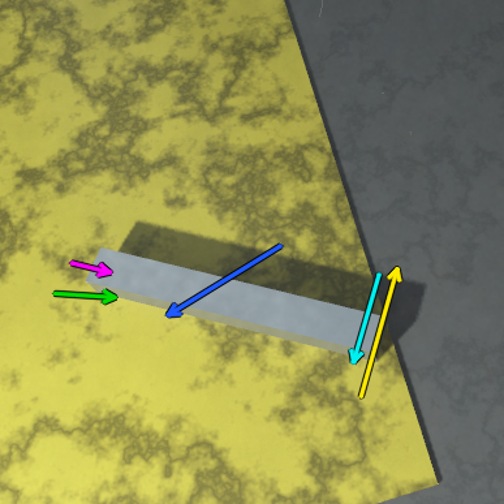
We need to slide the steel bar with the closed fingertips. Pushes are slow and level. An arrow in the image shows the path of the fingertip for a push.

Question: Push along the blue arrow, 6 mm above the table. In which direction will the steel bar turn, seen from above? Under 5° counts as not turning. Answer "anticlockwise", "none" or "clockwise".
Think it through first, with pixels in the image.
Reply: The push goes from (280, 246) to (168, 314).
In the image, it goes mostly left.
The center of mass is at (237, 304).
The push's line passes above the center of mass.
Pushing left, above the center of mass, turns it counterclockwise.
Answer: anticlockwise
